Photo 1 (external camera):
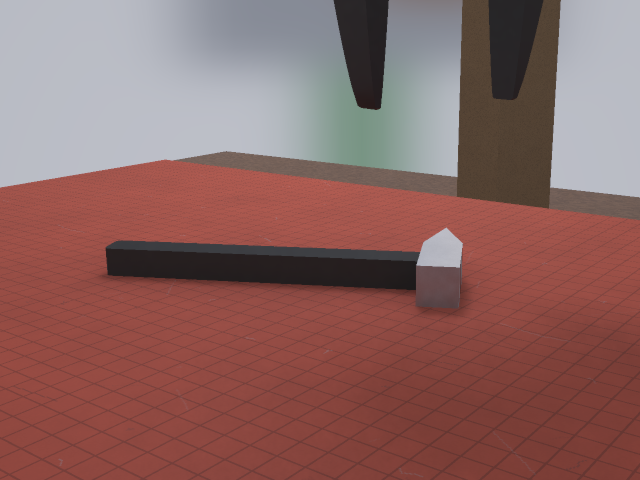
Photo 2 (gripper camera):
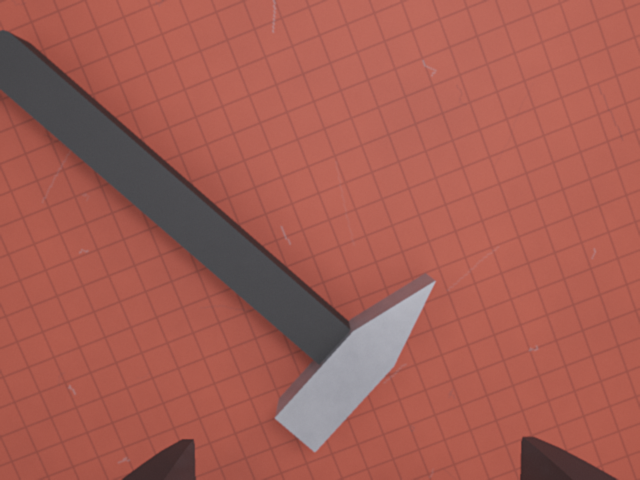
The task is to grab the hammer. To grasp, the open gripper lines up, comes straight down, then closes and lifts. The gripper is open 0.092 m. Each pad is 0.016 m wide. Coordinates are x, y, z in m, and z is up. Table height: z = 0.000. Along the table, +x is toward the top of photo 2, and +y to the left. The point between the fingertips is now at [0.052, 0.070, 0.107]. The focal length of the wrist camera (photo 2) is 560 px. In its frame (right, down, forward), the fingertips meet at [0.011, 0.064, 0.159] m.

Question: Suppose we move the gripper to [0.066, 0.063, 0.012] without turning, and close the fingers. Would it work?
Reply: No

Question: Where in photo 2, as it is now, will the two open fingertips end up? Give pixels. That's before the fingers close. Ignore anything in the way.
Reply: [256, 331] and [460, 330]

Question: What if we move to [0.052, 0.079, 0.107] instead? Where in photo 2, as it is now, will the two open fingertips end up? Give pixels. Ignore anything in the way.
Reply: [162, 466] and [487, 464]

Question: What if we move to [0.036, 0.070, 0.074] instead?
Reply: [217, 463] and [484, 461]

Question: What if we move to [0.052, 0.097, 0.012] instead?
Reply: [182, 363] and [385, 362]

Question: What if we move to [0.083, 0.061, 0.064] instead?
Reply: [247, 322] and [506, 320]
